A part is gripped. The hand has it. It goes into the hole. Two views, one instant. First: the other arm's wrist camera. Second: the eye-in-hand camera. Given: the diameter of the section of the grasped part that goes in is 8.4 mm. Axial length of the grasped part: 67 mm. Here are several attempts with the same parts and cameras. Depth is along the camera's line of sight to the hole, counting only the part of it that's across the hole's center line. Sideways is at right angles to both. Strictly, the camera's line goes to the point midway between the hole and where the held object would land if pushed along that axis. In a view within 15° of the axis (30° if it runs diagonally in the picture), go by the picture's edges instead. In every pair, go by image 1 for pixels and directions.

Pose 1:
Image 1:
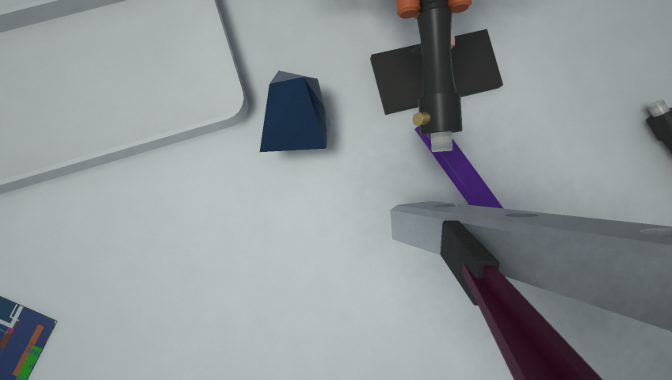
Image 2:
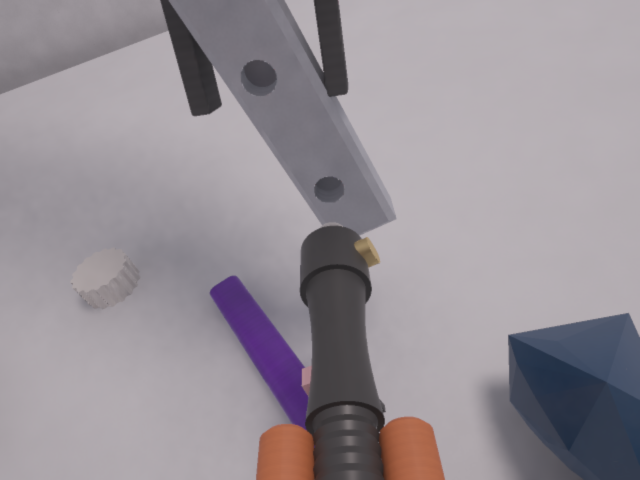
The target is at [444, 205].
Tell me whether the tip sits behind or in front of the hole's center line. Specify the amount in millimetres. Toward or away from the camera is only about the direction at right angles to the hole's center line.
0 mm
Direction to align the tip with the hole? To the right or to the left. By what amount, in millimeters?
0 mm
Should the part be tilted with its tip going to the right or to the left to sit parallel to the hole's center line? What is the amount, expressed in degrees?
0°
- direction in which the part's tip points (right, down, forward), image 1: [0.08, 1.00, 0.06]

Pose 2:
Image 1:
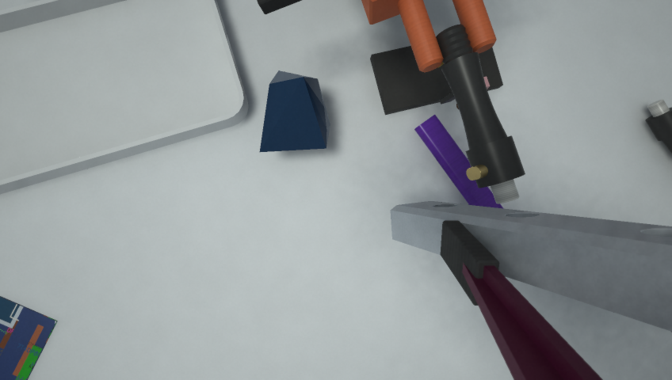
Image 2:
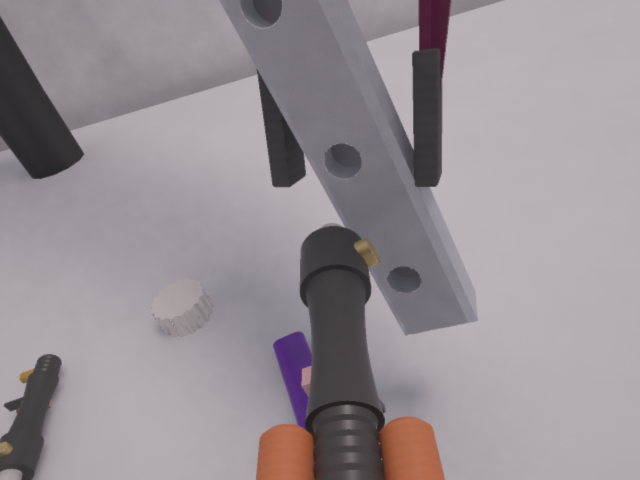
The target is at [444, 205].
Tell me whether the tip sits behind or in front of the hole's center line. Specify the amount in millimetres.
in front, 9 mm
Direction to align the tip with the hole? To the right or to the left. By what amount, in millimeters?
left, 23 mm
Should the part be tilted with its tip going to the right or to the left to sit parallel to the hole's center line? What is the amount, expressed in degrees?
left, 15°
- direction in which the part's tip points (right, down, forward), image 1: [0.32, 0.95, -0.03]

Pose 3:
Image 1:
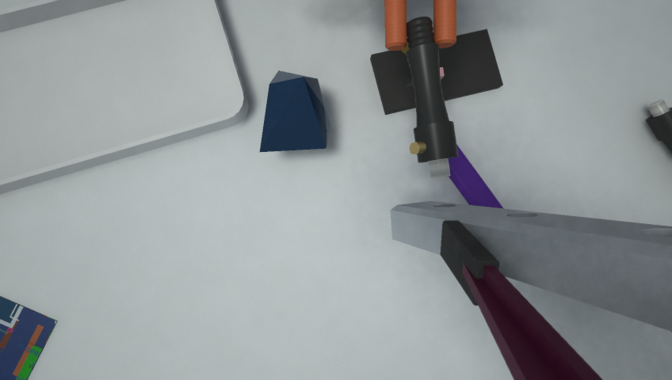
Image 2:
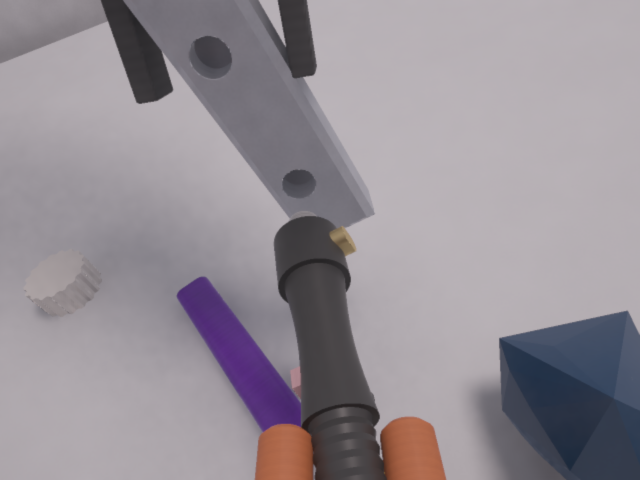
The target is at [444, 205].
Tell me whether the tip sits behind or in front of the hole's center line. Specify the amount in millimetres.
behind, 4 mm
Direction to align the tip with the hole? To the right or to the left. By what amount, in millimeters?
right, 1 mm
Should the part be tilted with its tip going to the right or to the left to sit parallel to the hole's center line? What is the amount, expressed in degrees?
left, 5°
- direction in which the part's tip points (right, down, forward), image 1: [0.14, 0.99, 0.00]

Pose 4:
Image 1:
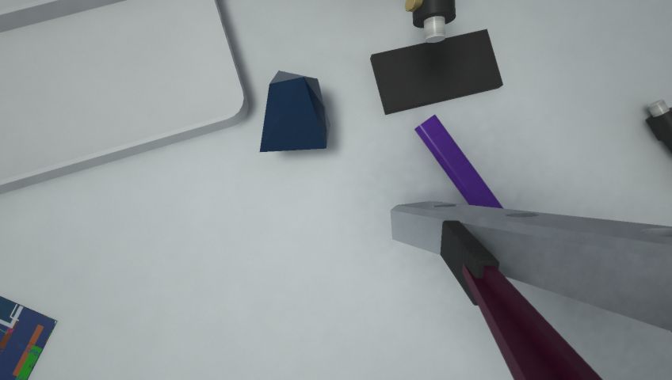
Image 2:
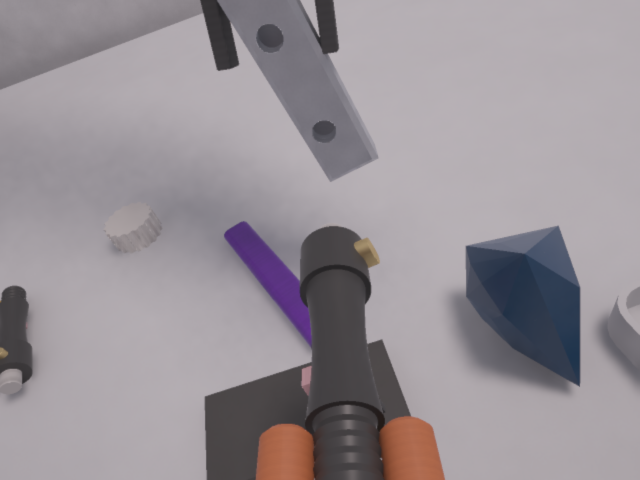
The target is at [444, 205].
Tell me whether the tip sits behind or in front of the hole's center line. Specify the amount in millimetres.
0 mm
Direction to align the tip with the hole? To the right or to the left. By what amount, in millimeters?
0 mm
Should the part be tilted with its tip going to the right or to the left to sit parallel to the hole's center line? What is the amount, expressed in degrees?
0°
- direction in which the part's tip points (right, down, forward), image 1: [0.08, 0.99, 0.06]

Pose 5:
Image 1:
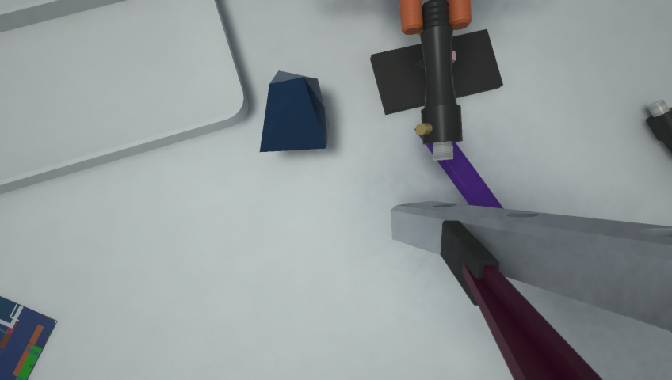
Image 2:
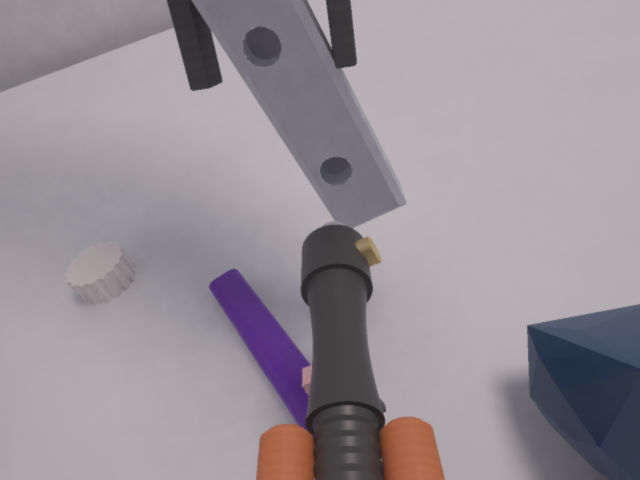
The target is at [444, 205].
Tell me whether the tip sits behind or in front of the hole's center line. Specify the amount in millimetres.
behind, 9 mm
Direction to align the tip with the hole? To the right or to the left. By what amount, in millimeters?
0 mm
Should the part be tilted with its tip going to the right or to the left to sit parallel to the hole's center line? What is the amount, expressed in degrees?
0°
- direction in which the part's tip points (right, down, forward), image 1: [0.07, 1.00, 0.04]
